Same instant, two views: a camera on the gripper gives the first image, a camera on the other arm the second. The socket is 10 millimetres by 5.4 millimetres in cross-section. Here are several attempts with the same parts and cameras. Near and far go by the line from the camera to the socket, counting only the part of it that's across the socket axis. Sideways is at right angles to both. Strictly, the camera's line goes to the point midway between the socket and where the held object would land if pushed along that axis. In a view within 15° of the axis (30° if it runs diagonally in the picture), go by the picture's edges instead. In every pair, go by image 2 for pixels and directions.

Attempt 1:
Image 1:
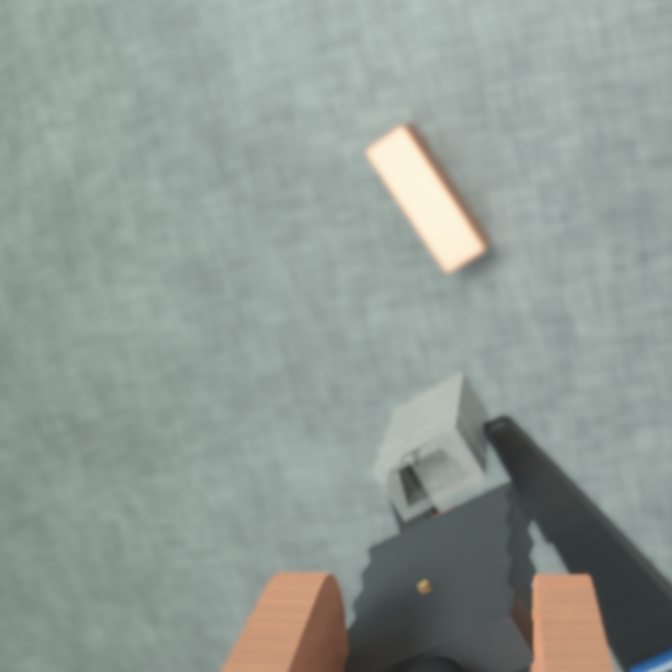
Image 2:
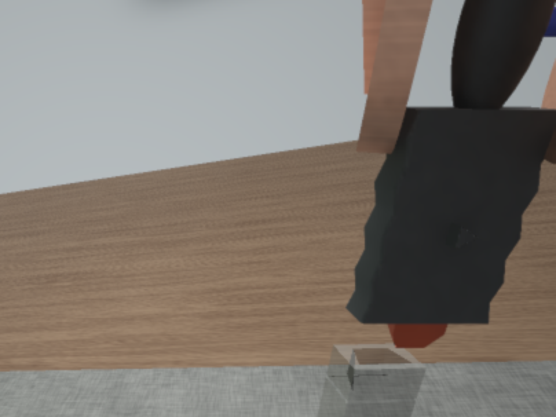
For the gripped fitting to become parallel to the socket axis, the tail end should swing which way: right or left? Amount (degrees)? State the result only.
0°

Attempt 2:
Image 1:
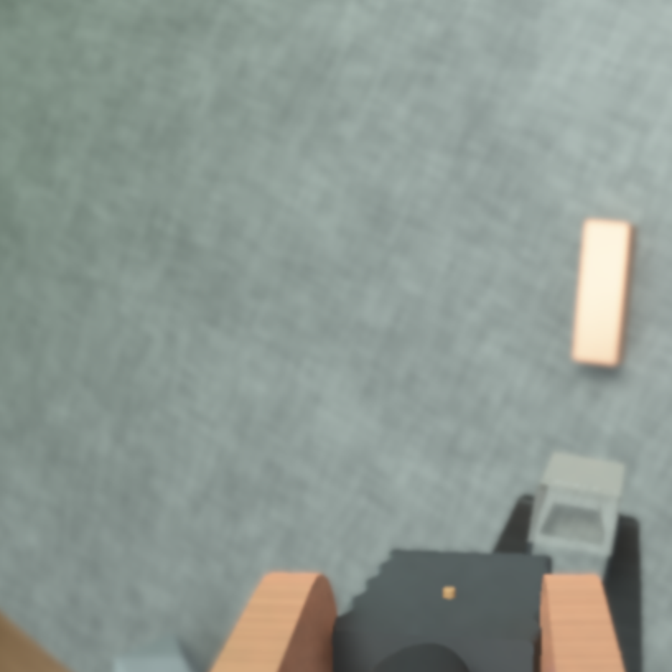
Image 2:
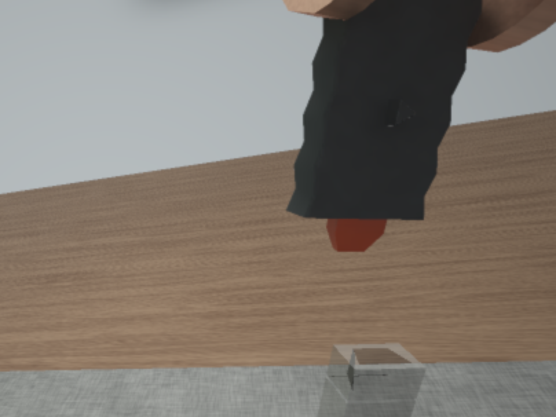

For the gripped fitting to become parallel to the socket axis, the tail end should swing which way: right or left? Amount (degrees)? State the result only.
0°

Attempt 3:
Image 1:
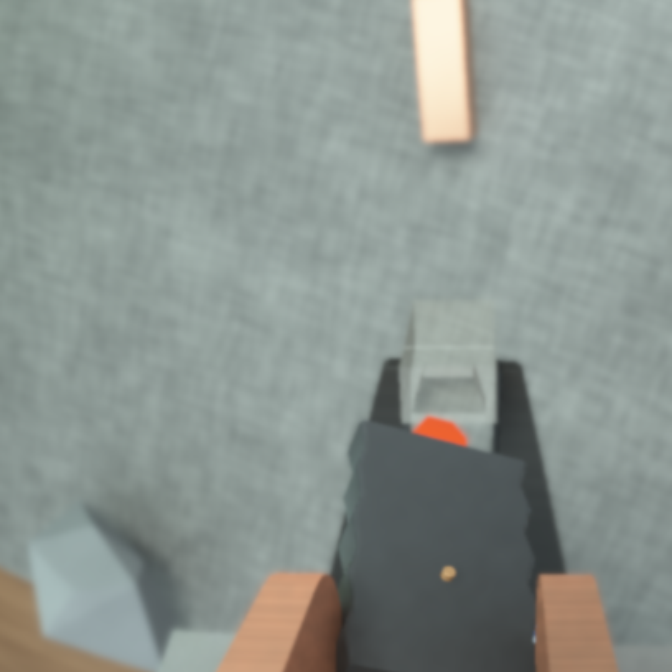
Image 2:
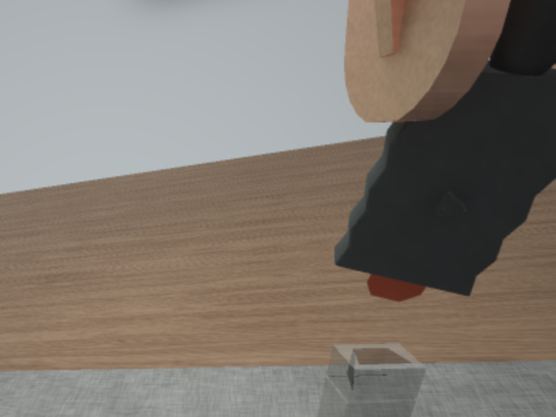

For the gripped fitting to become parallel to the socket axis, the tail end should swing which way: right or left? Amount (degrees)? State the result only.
Left, 12°

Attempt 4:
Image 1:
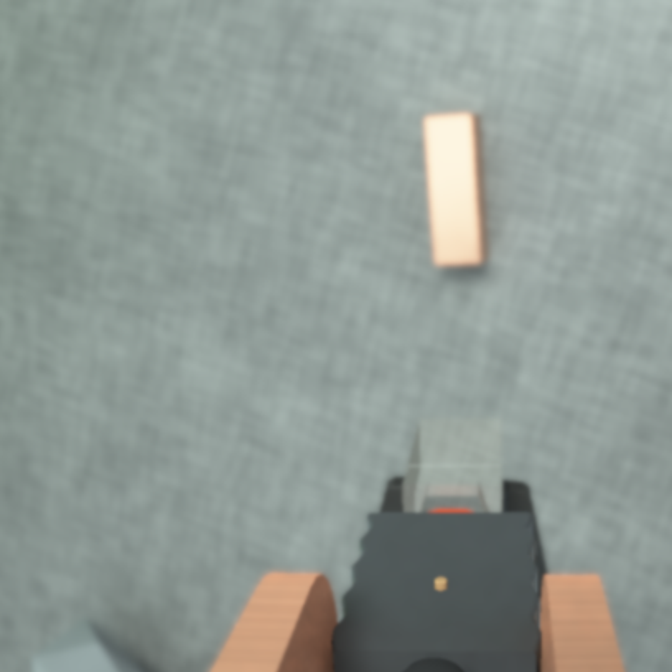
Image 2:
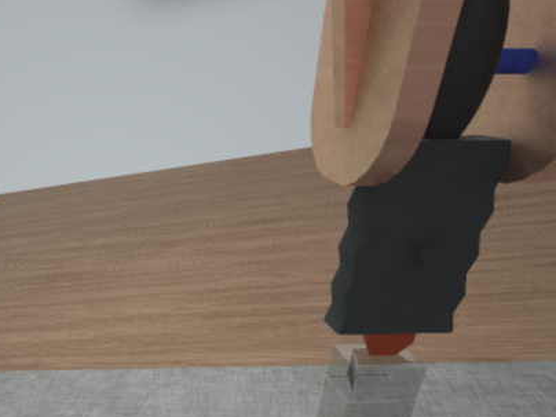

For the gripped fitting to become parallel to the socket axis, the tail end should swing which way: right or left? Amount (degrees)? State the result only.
0°

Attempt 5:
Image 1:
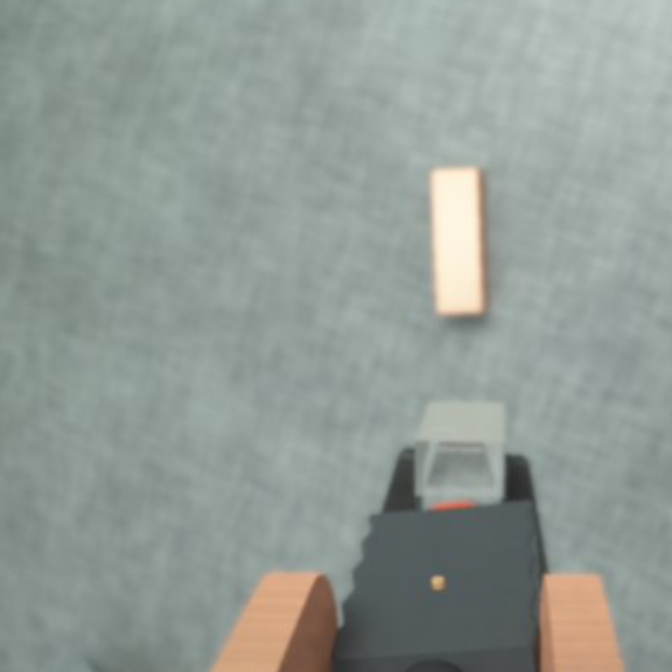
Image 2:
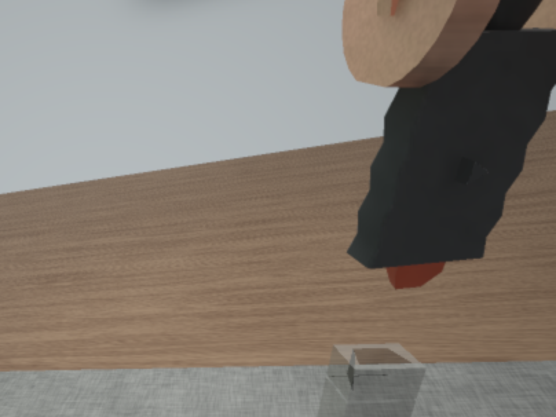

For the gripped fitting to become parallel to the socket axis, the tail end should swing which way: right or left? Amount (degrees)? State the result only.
Left, 3°

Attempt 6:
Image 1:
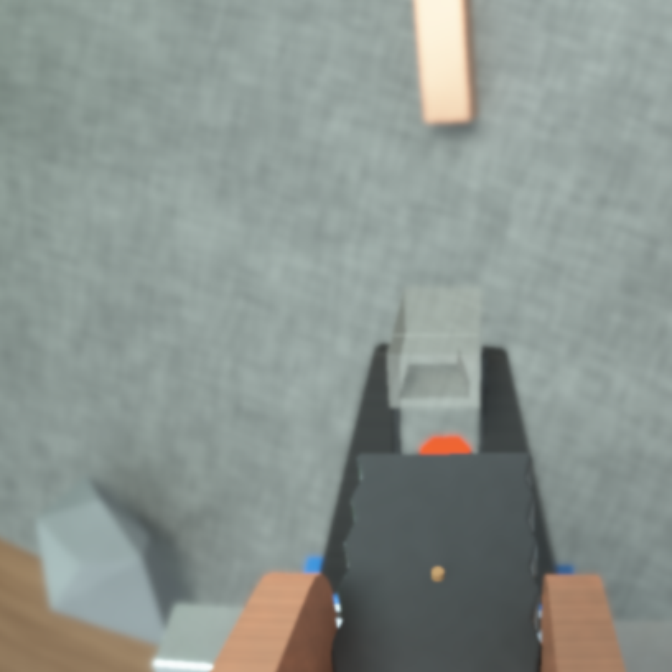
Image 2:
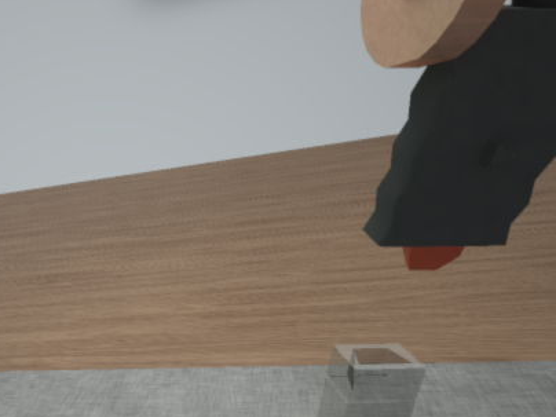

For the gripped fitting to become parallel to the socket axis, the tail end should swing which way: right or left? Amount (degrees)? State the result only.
Left, 7°
